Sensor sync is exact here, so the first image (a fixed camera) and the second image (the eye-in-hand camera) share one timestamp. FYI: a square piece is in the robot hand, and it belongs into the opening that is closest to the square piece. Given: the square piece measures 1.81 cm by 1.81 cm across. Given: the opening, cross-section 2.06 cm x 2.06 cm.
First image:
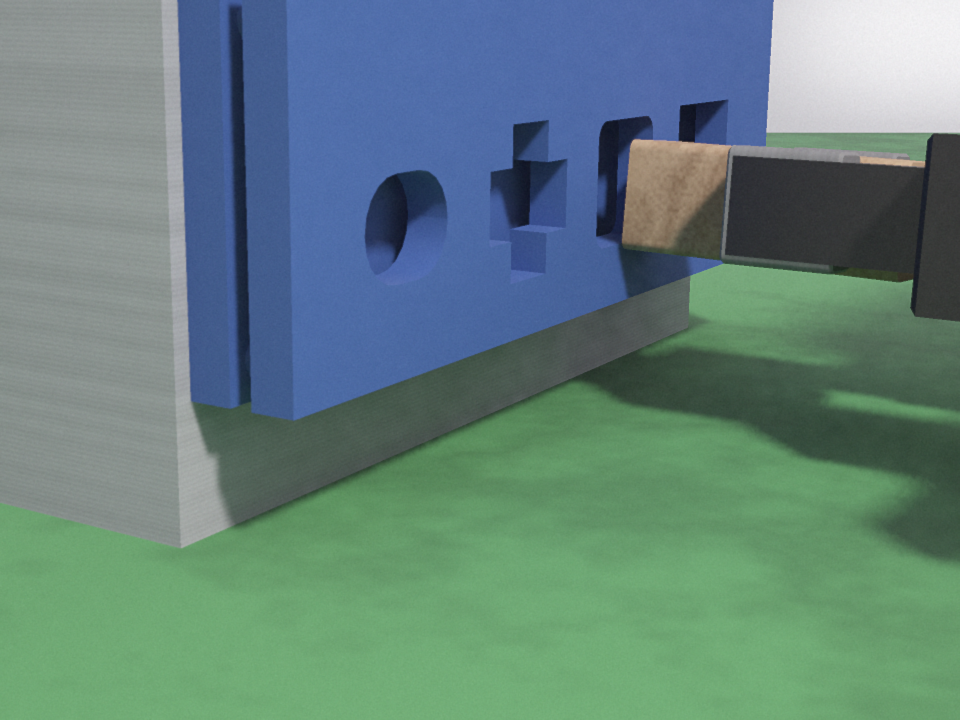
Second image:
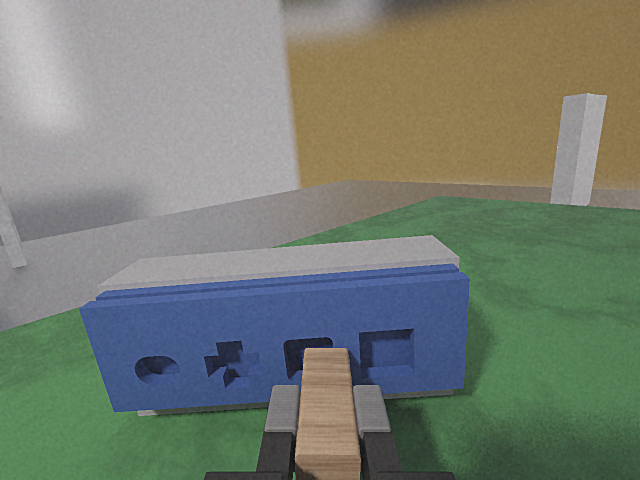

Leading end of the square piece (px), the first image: (649, 193)
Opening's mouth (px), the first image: (625, 180)
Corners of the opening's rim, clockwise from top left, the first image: (599, 121), (653, 114), (649, 235), (595, 250)
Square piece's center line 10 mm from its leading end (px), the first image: (704, 199)
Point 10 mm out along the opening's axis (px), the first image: (681, 185)
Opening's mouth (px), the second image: (309, 359)
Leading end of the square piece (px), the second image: (326, 366)
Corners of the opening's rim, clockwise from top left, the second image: (282, 340), (332, 336), (335, 378), (288, 381)
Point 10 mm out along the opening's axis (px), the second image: (308, 376)
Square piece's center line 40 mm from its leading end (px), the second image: (327, 458)
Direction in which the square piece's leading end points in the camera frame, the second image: [0.01, -0.31, 0.95]
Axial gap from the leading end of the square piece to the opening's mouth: 1 mm
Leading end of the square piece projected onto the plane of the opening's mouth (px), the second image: (326, 363)
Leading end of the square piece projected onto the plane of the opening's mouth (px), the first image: (642, 193)
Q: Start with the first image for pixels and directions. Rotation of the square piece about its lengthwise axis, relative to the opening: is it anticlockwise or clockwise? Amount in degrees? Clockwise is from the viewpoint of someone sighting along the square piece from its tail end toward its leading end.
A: Clockwise, 5 degrees
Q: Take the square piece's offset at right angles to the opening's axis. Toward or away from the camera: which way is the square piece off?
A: Away from the camera
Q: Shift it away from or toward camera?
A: Toward
